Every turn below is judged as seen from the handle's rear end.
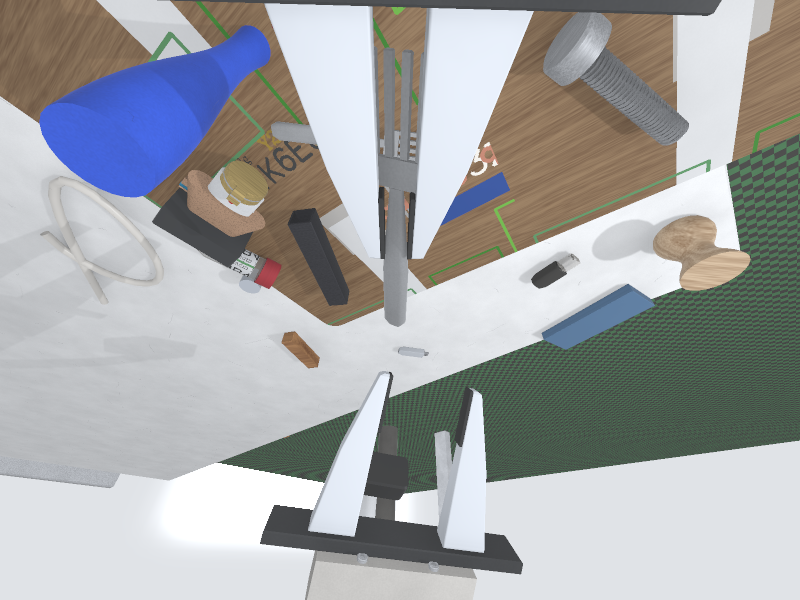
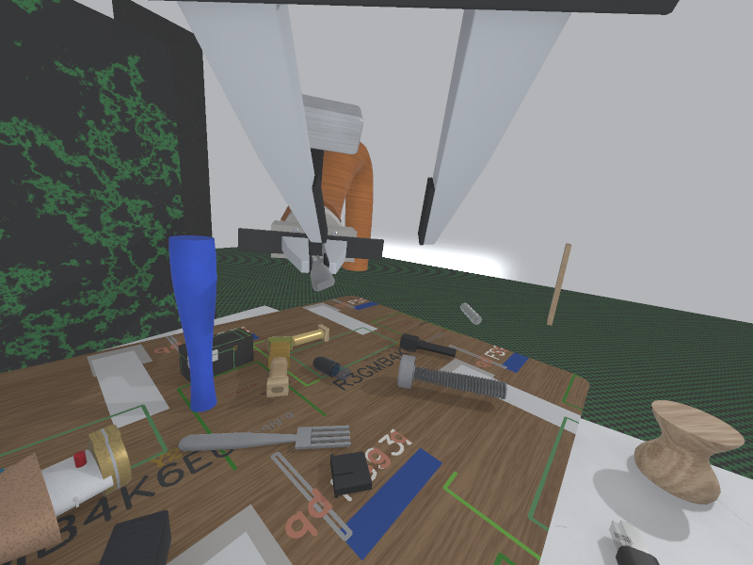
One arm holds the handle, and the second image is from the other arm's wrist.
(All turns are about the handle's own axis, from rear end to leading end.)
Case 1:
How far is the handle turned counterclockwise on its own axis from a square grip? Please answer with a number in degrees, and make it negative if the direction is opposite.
-25
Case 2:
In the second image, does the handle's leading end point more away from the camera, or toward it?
toward
